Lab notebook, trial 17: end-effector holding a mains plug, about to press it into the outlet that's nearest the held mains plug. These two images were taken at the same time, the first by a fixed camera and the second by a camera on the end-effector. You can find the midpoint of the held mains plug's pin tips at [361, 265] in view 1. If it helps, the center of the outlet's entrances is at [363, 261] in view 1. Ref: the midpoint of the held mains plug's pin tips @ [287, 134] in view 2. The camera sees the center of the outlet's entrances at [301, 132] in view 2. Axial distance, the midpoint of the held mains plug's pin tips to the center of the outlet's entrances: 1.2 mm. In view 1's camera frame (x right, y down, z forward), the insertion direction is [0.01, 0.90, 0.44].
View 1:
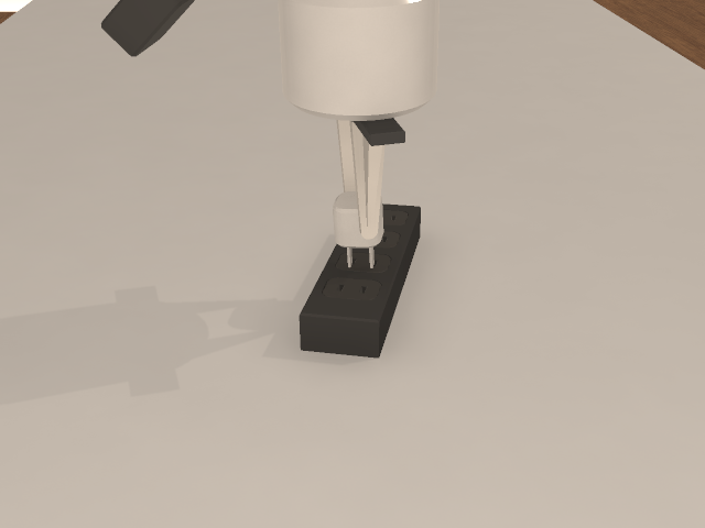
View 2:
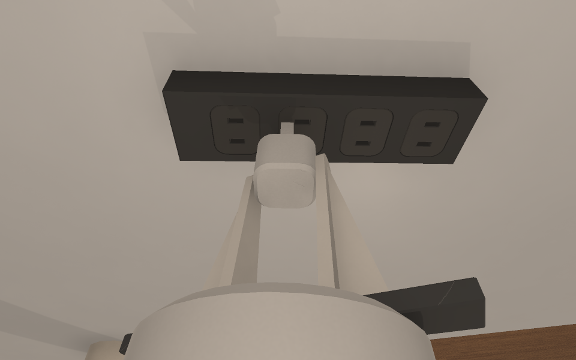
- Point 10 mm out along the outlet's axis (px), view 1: [363, 246]
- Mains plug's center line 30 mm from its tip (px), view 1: [358, 218]
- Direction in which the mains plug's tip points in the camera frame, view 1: [0.06, 0.88, 0.48]
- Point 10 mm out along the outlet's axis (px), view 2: [302, 144]
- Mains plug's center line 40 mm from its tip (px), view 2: [285, 187]
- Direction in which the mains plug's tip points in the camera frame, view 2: [0.02, -0.67, 0.74]
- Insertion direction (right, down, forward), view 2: [-0.03, -0.70, 0.71]
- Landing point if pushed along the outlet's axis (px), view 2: [287, 132]
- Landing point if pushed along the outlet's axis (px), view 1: [361, 267]
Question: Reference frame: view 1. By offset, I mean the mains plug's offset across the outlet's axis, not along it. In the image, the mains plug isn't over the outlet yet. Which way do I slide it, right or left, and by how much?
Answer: Right, 1.3 mm
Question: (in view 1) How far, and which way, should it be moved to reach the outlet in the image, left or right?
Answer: 1.3 mm right
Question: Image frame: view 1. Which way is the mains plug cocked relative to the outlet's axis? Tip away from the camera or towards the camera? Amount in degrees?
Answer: Away, 2°
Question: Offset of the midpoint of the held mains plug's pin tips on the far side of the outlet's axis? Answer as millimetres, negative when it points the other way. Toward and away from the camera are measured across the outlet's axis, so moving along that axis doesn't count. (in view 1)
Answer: -7.3
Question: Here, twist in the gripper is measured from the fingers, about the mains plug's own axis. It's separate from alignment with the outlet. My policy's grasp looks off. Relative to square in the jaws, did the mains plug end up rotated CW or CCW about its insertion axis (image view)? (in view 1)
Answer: CW
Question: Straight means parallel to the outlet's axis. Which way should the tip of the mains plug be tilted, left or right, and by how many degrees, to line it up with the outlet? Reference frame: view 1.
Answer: Left, 3 degrees
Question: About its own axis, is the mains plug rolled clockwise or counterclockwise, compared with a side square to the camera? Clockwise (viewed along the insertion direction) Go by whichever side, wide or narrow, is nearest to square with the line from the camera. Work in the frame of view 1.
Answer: Clockwise
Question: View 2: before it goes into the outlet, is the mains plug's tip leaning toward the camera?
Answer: no
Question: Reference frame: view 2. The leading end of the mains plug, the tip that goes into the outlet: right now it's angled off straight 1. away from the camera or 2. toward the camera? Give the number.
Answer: 1
